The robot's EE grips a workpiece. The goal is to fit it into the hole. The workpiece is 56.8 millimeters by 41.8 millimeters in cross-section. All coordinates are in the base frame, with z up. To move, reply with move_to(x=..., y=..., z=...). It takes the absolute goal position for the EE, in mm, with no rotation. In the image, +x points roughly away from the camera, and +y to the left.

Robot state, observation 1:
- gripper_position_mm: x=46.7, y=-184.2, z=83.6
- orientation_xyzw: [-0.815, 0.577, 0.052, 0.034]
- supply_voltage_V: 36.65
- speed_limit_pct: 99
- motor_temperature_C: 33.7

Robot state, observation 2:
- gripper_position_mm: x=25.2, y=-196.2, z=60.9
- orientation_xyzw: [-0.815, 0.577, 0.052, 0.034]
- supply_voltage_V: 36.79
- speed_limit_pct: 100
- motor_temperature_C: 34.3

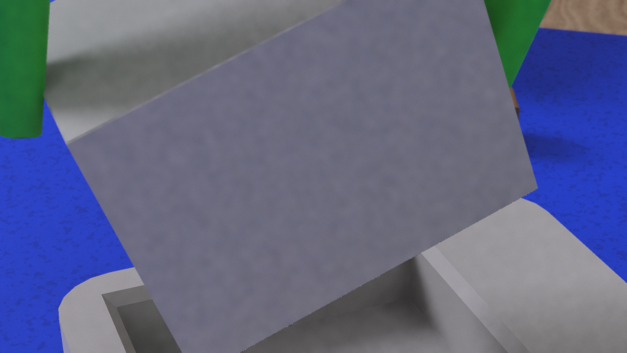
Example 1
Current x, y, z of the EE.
x=25.2, y=-196.2, z=60.9

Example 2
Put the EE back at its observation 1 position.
move_to(x=46.7, y=-184.2, z=83.6)

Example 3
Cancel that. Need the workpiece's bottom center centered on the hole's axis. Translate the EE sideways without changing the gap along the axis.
move_to(x=28.6, y=-194.7, z=60.9)

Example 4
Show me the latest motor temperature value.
34.3 C
